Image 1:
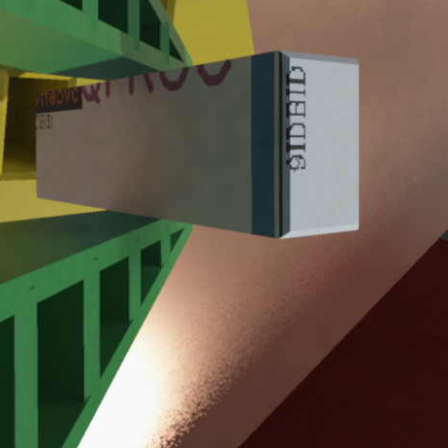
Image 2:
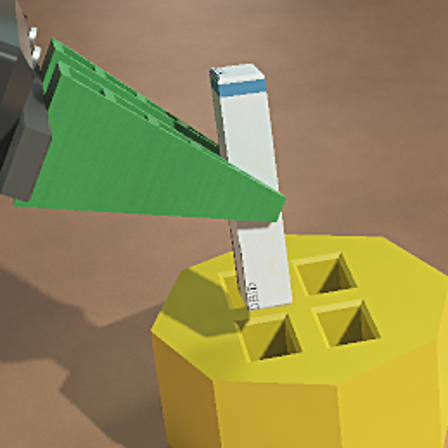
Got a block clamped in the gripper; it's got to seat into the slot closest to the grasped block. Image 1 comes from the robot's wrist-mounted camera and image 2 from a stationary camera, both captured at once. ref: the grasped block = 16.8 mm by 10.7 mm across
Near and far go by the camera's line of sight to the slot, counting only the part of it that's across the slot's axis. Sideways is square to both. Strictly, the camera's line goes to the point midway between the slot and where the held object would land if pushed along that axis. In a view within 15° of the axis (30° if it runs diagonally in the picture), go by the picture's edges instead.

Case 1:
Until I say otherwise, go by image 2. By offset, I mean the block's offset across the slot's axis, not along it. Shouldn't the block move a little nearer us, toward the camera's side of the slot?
No
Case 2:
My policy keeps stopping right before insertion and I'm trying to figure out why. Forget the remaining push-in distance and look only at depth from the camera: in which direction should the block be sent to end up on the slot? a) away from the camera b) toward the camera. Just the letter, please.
a
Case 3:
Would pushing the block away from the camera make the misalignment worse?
No
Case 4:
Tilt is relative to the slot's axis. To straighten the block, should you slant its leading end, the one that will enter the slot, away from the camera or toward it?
away
